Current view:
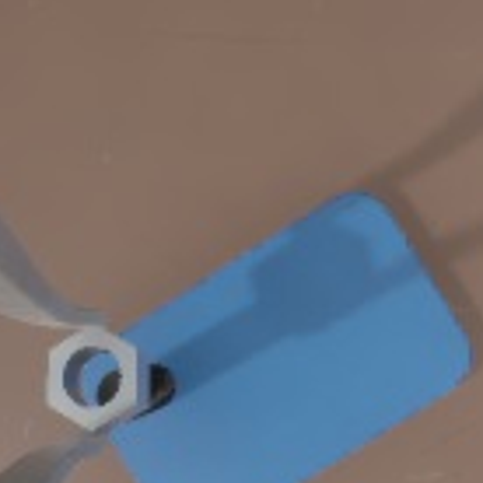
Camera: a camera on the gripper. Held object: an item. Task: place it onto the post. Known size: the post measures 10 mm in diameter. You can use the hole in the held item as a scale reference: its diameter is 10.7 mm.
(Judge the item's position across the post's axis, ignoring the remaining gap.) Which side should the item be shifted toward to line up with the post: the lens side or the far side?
the lens side
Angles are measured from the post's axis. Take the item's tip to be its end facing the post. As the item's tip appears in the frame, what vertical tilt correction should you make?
Tip tilted up
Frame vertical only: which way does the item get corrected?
Toward the bottom
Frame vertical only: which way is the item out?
Toward the top
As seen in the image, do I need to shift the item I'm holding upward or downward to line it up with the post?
downward
